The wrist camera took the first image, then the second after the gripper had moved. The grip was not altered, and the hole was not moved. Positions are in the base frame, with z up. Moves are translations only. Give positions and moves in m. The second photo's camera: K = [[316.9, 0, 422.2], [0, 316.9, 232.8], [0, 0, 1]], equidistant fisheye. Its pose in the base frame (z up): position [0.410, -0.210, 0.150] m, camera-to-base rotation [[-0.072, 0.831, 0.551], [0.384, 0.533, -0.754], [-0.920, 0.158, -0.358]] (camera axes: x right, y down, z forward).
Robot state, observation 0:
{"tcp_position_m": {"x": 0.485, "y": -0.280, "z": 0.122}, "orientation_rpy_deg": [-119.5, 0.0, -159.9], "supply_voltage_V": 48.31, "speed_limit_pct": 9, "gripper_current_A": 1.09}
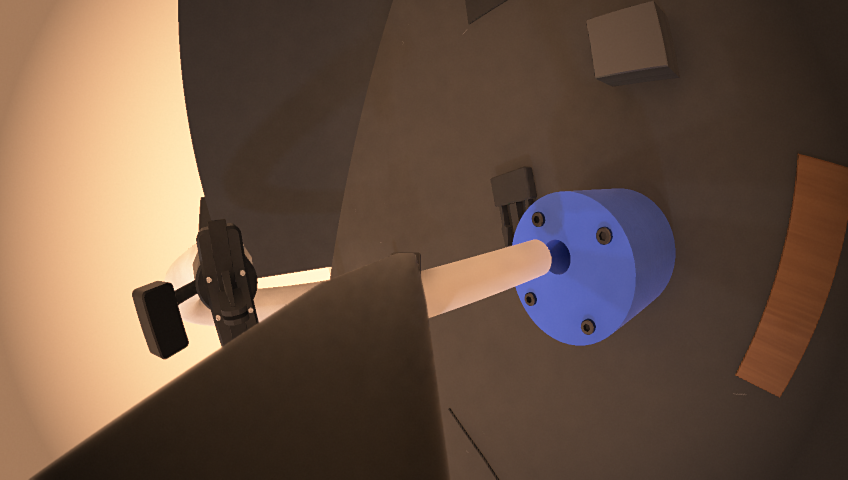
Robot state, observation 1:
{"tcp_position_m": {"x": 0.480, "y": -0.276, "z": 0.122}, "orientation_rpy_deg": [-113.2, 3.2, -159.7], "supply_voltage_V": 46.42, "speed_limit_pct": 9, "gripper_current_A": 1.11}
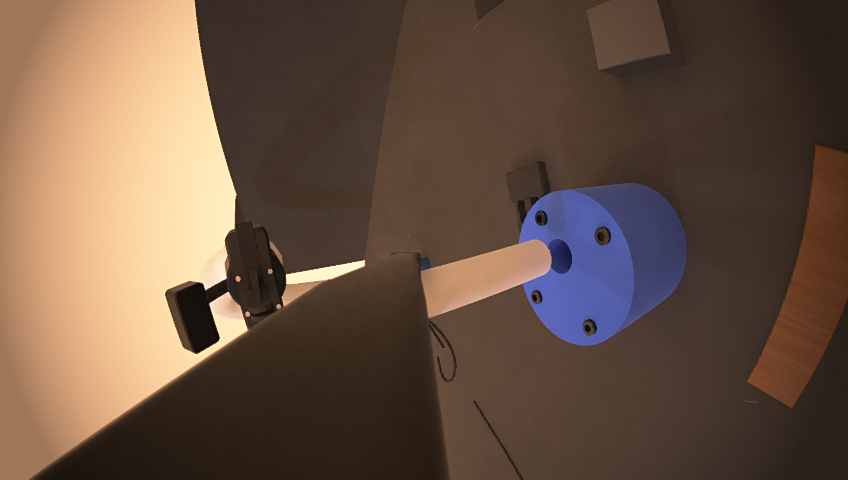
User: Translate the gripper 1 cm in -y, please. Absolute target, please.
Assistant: {"x": 0.480, "y": -0.286, "z": 0.122}
